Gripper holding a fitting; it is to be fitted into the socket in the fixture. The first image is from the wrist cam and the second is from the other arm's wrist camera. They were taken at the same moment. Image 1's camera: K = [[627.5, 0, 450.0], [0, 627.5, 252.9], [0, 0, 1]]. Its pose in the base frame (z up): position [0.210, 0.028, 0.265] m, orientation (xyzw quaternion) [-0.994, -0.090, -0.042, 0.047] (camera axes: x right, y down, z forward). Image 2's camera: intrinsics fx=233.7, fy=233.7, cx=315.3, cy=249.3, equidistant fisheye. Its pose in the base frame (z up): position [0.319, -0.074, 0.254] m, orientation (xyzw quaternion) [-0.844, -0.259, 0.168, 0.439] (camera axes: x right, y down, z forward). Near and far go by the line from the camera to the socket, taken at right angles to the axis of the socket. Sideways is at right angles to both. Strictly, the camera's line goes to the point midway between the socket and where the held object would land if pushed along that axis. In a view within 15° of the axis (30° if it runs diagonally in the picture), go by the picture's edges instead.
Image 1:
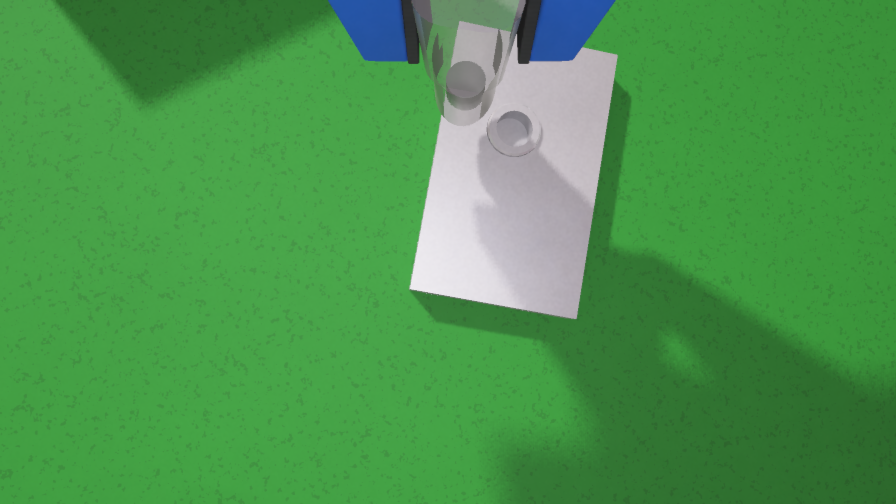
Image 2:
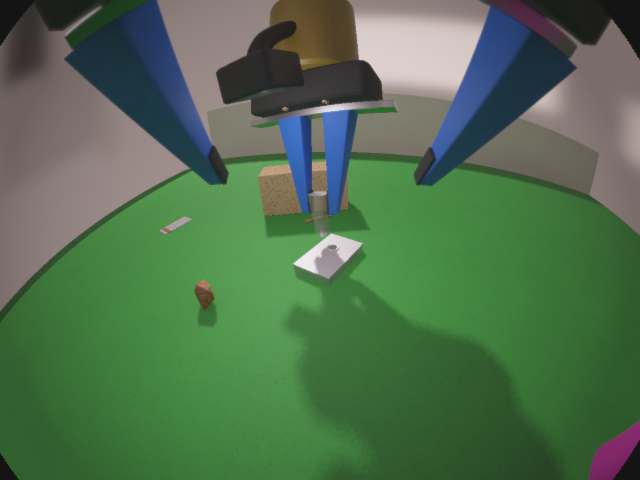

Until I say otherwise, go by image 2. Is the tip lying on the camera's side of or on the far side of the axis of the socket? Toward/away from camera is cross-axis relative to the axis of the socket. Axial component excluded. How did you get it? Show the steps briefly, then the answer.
Image 2: tip at (322, 235), socket at (332, 246)
Image 1: tip at (464, 98), socket at (514, 128)
Let g be the gap along the axis, d the offset away from image 2's camera, and s the offset to the right in image 2
s ≈ -8.5 mm
In image 2 it looks 9.9 mm out along the axis: 0.83 g + 0.55 d + 0.01 s = 9.9
In image 1 it looks -11.0 mm across the axis (right is positive): -0.85 d + 0.52 s = -11.0
Solving: g = 6.9 mm, d = 7.7 mm
Answer: far side
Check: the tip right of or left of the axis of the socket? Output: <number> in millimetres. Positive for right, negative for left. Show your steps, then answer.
Tip at (322, 235), socket at (332, 246)
Gap along the axis ≈ 7.0 mm
Pushed straight in, it lands at (323, 242)
Its miss has a component of 9.7 px left
Scale that way ≈ 1.14 px/mm
Offset = 9.7 / 1.14 = 8.5 mm
Answer: -8.5
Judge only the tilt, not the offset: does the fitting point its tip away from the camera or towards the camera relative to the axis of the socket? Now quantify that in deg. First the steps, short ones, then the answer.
Tip at (322, 235)
30 mm back along its center line: (319, 202)
If it were straight, that would be at (321, 204)
The difference has a component of 1.7 px away from the camera
At about 0.47 px/mm, that's 1.7 / 0.47 = 3.6 mm
Its tail end leans asin(3.6 / 30) = 7° that way, so its tip points towards the camera
Answer: towards, 7°
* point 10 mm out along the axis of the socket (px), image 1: (525, 113)
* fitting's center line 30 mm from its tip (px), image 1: (469, 10)
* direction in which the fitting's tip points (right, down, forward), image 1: [0.00, 0.18, 0.98]
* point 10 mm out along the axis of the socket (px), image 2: (332, 237)
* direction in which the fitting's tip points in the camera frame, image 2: [0.10, 0.89, 0.45]
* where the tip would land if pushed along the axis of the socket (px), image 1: (460, 110)
